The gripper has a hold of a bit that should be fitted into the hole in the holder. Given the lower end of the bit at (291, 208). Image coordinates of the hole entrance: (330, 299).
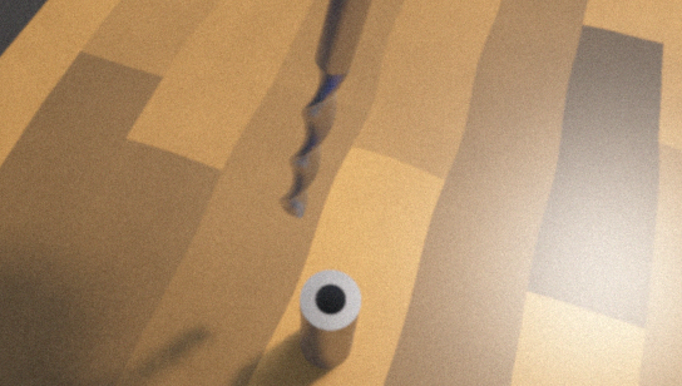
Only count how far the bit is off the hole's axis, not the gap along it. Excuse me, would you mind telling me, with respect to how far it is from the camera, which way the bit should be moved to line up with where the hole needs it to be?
Nearer the camera
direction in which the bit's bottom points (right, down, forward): [-0.21, 0.61, 0.76]
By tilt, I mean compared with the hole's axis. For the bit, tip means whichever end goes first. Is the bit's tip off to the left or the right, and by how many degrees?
The left, 9°
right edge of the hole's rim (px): (346, 299)
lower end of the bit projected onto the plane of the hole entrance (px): (291, 226)
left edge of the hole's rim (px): (314, 299)
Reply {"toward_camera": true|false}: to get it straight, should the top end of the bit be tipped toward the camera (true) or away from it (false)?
{"toward_camera": true}
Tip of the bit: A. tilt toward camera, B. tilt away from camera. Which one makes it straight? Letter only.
B
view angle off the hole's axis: 19°
